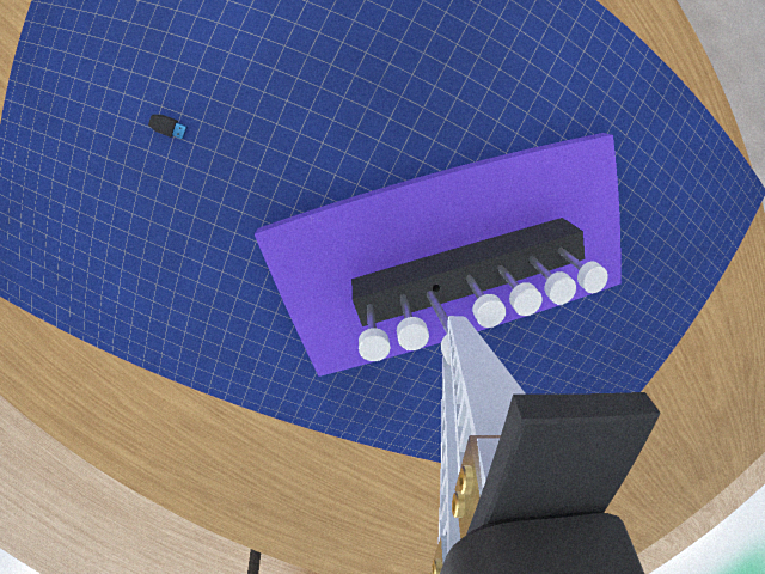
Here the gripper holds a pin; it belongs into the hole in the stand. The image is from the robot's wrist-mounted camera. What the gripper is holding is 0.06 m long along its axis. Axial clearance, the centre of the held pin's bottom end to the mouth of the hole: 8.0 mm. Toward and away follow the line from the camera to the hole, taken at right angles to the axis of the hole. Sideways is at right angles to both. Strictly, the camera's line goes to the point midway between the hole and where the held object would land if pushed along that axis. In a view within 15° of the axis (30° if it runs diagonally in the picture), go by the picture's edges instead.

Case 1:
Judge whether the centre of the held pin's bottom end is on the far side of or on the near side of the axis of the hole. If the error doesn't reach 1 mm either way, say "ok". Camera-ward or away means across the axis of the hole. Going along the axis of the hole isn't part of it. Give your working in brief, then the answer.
Leading end at [430, 294], hole at [436, 288]
Gap along the axis ≈ 8.0 mm
Pushed straight in, it lands at [427, 287]
Its miss has a component of 4.2 px to the near side
Scale that way ≈ 1.62 px/mm
Offset = 4.2 / 1.62 = 2.6 mm
Answer: Near side
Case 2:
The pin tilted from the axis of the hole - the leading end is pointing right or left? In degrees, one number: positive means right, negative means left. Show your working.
Leading end at [430, 294]
30 mm back along its center line: [444, 319]
If it were straight, that would be at [441, 324]
The difference has a component of 4.1 px right
At about 2.19 px/mm, that's 4.1 / 2.19 = 1.9 mm
Its rear end leans asin(1.9 / 30) = 4° that way, so its leading end points left
Answer: -4
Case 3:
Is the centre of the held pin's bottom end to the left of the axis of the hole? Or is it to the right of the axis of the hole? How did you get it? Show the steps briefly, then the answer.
Leading end at [430, 294], hole at [436, 288]
Gap along the axis ≈ 8.0 mm
Pushed straight in, it lands at [427, 287]
Its miss has a component of 8.1 px left
Scale that way ≈ 1.85 px/mm
Offset = 8.1 / 1.85 = 4.4 mm
Answer: Left
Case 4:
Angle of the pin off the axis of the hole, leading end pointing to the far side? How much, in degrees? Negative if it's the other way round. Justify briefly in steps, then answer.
If it were straight, the pin would be seen about 30° from end-on
It's seen about 26° from end-on
Its rear end leans 30 - 26 = 4° to the near side, so its leading end points to the far side
Answer: 4
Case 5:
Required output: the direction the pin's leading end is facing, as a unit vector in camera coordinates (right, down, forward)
[-0.11, -0.36, 0.92]
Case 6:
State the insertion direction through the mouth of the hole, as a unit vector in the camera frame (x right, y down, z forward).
[-0.08, -0.44, 0.89]
